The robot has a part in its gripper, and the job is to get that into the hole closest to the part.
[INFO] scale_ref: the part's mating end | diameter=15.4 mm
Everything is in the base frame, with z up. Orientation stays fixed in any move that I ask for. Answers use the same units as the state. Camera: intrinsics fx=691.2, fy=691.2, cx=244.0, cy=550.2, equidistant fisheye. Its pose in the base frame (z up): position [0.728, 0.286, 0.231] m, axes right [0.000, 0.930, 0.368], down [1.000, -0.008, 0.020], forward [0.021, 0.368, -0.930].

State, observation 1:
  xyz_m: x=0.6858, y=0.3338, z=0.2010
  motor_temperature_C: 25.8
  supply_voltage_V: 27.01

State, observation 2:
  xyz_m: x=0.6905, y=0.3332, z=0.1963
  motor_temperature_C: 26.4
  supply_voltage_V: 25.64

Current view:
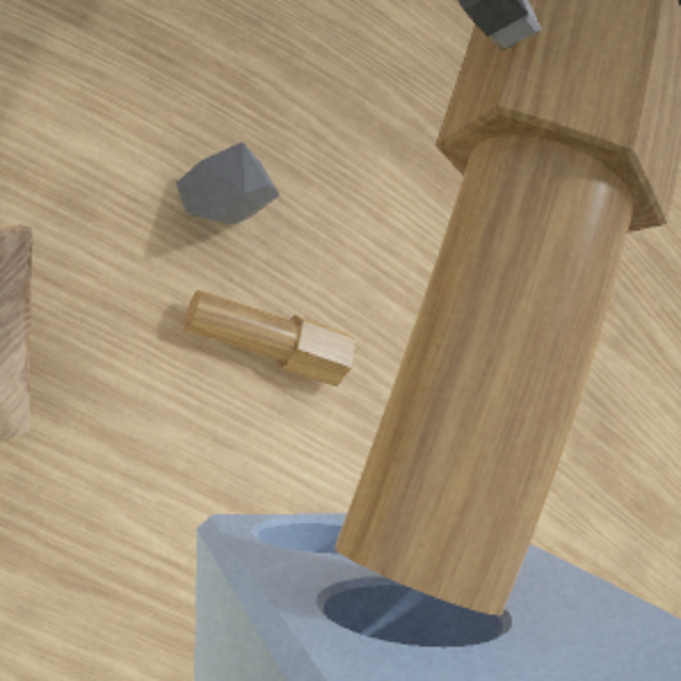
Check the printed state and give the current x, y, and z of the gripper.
x=0.6905, y=0.3332, z=0.1963
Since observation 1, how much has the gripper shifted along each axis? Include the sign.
x=0.0047, y=-0.0006, z=-0.0047
